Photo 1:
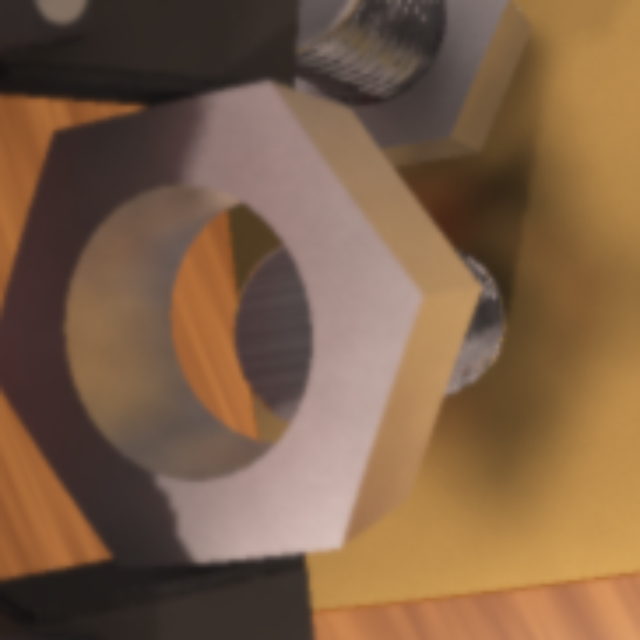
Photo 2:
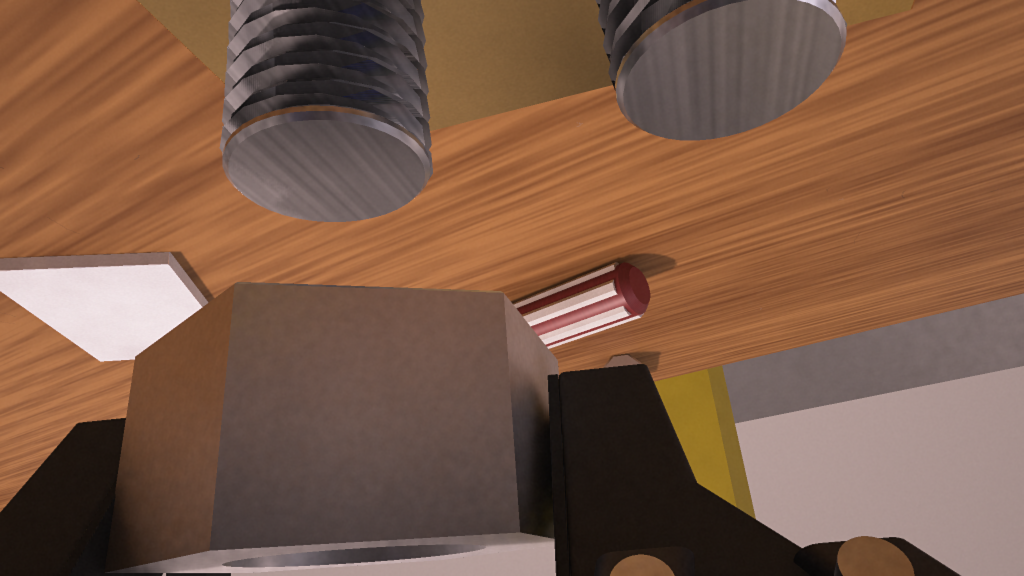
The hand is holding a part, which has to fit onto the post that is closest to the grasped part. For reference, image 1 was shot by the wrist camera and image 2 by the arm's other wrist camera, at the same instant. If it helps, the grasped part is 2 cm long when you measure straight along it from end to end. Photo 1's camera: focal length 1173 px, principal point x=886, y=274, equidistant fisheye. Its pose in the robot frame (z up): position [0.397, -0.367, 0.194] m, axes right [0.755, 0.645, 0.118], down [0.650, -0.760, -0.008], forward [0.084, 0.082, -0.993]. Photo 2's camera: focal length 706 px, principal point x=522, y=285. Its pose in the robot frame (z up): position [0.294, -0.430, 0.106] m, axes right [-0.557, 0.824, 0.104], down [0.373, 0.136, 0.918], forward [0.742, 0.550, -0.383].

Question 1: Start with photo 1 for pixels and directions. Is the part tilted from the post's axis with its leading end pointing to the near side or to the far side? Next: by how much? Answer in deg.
1° to the near side
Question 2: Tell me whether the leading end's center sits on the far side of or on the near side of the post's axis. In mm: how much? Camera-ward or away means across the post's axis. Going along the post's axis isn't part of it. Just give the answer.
3.8 mm to the near side
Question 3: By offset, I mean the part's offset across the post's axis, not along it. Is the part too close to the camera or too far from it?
Too close
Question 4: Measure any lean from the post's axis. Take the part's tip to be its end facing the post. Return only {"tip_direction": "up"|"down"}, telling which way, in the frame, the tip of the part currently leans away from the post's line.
{"tip_direction": "up"}
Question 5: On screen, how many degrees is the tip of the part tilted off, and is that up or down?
2°, up
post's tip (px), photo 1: x=316, y=334
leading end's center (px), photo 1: x=275, y=320
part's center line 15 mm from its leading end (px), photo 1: x=210, y=329
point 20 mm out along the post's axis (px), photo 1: x=248, y=342
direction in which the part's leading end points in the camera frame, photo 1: [-0.11, -0.02, 0.99]
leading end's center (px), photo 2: x=362, y=355
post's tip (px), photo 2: x=330, y=177
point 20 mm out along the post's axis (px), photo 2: x=330, y=341
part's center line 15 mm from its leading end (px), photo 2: x=360, y=499
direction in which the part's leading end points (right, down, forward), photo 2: [-0.07, -0.92, 0.39]
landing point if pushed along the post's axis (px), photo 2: x=359, y=189
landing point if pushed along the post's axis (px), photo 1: x=343, y=314
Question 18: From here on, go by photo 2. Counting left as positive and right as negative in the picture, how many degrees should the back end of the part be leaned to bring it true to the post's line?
-2°
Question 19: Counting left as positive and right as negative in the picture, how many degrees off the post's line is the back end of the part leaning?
2°
